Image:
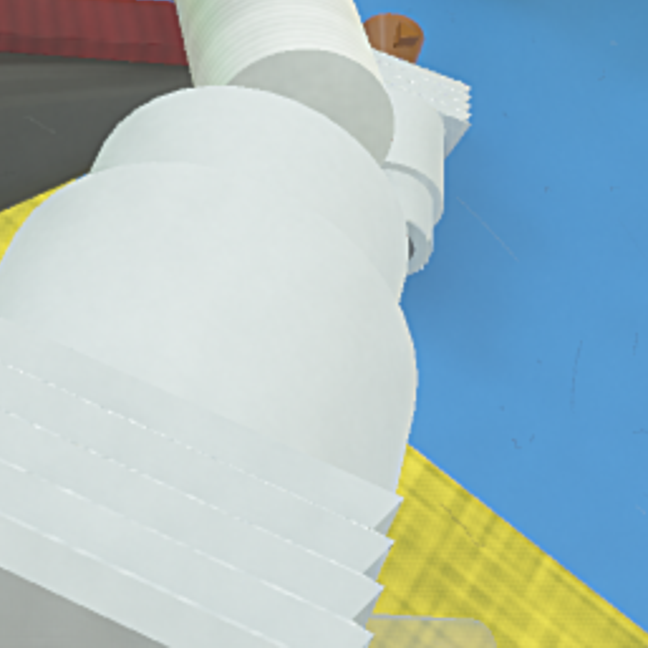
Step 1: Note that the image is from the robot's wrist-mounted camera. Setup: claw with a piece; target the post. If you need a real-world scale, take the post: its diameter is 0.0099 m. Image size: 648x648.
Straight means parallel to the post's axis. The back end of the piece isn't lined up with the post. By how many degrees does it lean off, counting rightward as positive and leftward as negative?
-20°
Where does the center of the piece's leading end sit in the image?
(246, 223)
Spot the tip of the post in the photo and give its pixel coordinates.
(300, 130)
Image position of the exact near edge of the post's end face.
(280, 52)
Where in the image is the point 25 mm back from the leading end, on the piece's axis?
(111, 584)
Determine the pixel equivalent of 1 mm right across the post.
19.1
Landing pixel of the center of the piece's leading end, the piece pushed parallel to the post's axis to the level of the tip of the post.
(228, 145)
